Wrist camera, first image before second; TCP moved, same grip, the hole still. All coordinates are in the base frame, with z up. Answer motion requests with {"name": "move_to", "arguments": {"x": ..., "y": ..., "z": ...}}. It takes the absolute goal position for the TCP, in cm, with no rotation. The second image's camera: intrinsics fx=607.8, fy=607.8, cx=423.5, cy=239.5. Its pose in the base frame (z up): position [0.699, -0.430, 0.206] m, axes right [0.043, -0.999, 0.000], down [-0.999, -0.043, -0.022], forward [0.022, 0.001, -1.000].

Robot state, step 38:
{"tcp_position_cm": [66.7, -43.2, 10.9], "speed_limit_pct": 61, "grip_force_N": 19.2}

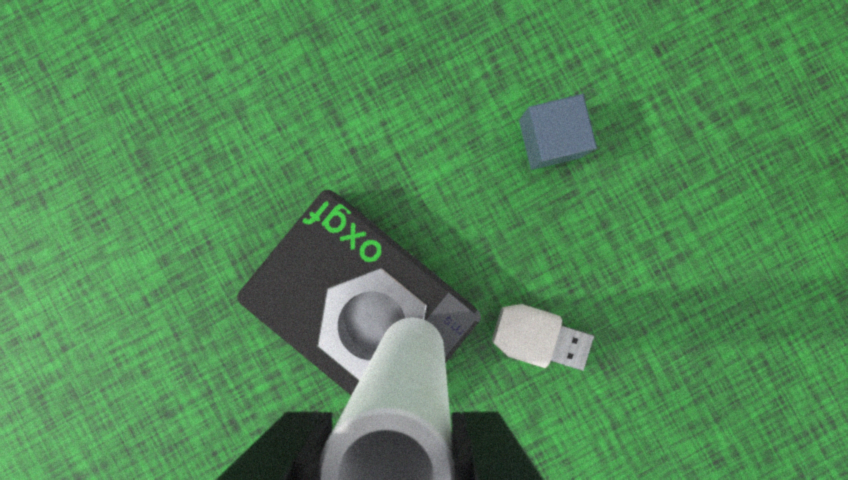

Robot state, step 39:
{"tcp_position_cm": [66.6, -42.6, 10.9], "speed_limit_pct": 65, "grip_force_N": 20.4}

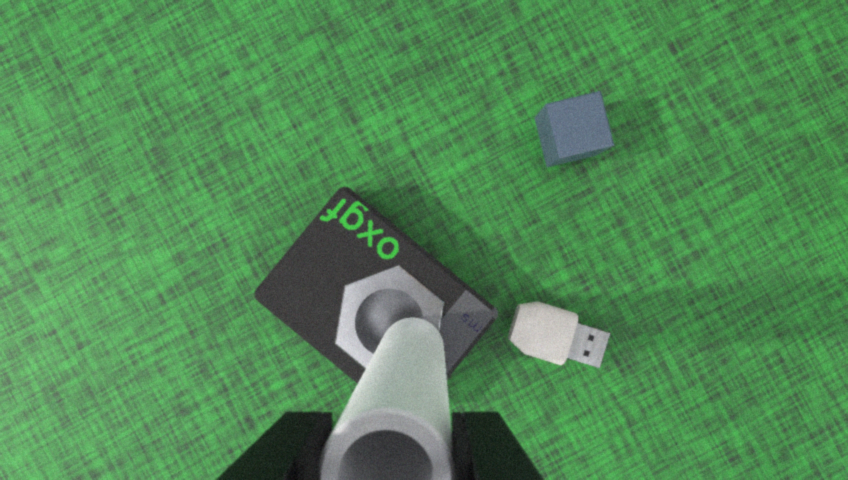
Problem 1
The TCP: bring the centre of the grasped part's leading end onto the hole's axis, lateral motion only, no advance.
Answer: {"name": "move_to", "arguments": {"x": 67.3, "y": -41.9, "z": 10.9}}

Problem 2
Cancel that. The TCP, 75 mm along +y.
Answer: {"name": "move_to", "arguments": {"x": 66.6, "y": -35.1, "z": 10.9}}

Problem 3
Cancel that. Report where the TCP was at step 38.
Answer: [66.7, -43.2, 10.9]

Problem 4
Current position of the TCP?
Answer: [66.6, -42.6, 10.9]
